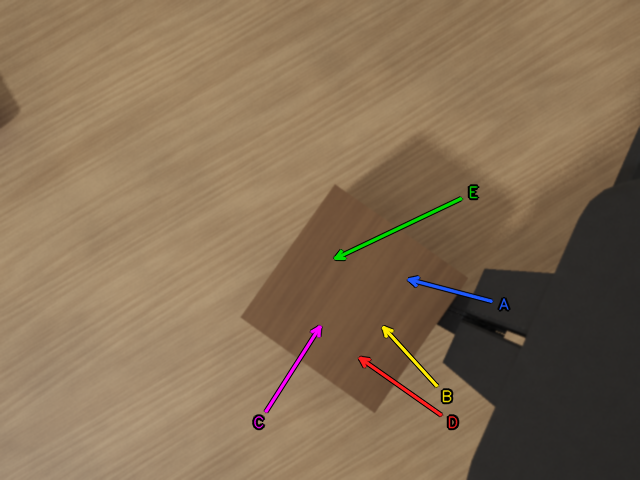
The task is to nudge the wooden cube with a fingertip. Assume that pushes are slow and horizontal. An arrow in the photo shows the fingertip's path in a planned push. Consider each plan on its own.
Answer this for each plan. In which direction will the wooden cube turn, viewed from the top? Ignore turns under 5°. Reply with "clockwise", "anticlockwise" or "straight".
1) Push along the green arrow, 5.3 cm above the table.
anticlockwise
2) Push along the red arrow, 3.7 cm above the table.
clockwise
